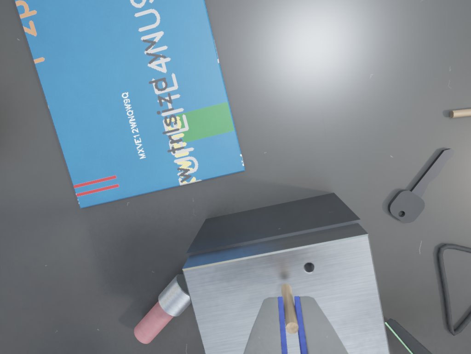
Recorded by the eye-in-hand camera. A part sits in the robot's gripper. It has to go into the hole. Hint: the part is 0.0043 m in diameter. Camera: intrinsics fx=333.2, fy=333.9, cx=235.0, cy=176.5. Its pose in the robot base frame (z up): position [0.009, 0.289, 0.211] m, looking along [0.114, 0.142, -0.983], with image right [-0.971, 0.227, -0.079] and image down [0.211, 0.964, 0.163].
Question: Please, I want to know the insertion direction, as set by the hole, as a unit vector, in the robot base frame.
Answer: [0.00, 0.00, -1.00]

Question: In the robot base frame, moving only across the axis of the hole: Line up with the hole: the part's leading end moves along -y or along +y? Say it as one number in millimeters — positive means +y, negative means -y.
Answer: -4.7

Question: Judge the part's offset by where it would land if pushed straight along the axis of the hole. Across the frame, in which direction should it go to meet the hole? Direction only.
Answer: right

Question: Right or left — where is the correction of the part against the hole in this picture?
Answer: Right

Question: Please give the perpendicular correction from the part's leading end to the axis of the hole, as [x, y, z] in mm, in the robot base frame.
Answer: [-11.4, -4.7, 0.0]

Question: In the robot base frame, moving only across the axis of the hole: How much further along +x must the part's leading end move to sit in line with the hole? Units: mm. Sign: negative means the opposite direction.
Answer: -11.4

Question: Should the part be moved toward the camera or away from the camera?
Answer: toward the camera

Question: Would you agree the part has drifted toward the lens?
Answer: No

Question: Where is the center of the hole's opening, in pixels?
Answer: [309, 267]

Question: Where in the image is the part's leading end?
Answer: [286, 288]

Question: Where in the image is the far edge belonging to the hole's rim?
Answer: [310, 272]

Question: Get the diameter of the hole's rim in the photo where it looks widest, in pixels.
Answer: 11

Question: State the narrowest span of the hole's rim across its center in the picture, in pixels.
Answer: 10

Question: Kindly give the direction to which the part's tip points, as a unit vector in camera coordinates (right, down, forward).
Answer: [0.07, -0.16, 0.98]

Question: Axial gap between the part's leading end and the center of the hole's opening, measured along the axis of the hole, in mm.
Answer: 5.1 mm

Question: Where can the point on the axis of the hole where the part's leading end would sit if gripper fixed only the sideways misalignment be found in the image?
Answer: [311, 273]

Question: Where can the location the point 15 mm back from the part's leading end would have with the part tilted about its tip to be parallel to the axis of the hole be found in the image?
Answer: [288, 308]

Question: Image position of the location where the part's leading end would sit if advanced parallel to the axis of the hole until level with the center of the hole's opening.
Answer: [285, 282]

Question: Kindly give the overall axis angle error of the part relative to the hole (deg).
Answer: 0
